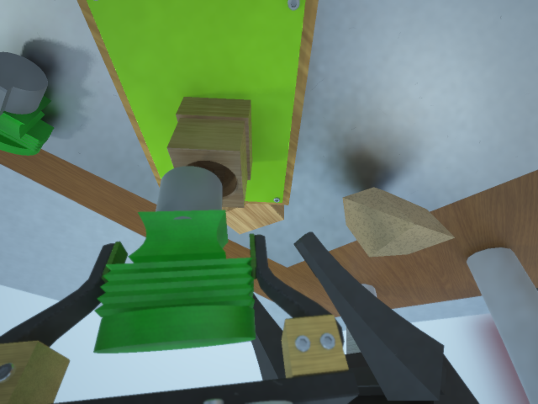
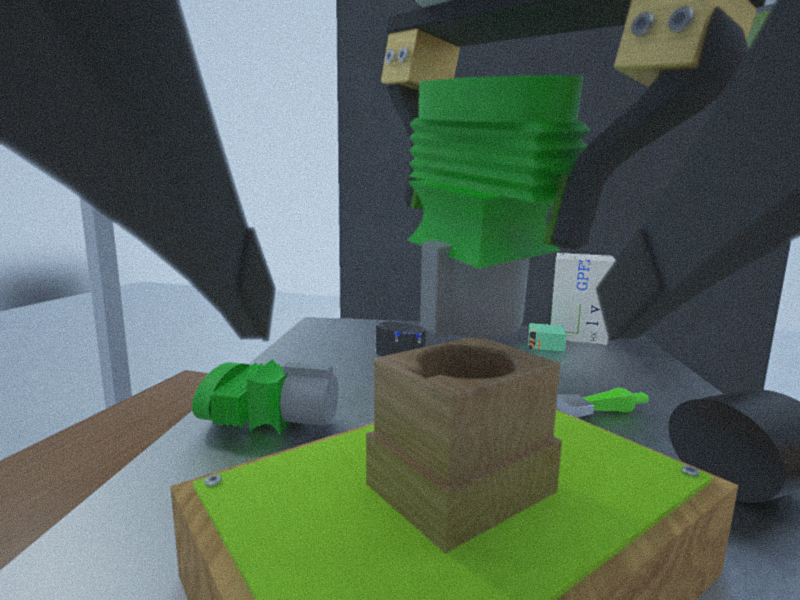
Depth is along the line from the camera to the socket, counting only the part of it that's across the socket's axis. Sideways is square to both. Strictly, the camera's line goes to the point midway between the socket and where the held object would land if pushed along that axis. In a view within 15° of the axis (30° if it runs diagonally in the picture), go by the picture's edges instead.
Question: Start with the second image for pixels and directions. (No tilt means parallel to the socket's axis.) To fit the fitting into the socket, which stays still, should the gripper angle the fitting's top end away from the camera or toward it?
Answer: Angle the top end 9 degrees away from the camera.
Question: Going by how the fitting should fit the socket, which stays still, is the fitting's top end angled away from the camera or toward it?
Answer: The top end is angled 9 degrees toward the camera.
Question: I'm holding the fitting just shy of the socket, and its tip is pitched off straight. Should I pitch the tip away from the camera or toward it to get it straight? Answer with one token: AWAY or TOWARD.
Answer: TOWARD
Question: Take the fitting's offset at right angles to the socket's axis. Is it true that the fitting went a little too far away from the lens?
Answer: Yes
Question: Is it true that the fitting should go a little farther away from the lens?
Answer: No
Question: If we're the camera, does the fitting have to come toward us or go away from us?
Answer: toward us
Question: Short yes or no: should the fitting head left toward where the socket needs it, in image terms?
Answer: Yes
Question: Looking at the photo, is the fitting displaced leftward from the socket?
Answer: No
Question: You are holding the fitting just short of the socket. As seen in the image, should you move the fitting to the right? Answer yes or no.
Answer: No
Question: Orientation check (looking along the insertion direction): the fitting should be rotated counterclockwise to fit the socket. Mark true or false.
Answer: True
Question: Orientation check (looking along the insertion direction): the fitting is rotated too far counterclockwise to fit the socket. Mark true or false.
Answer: False
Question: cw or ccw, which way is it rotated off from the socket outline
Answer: cw
